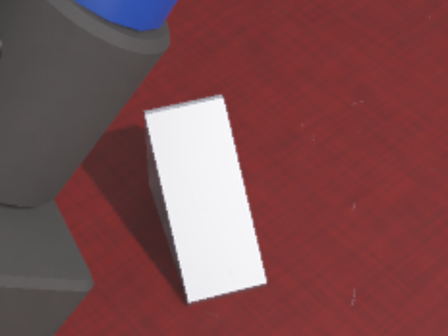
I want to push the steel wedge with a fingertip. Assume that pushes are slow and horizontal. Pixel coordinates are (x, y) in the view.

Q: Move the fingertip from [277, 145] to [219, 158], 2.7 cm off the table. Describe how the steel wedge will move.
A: It slides, and turns counterclockwise by about 15° (seen from above).
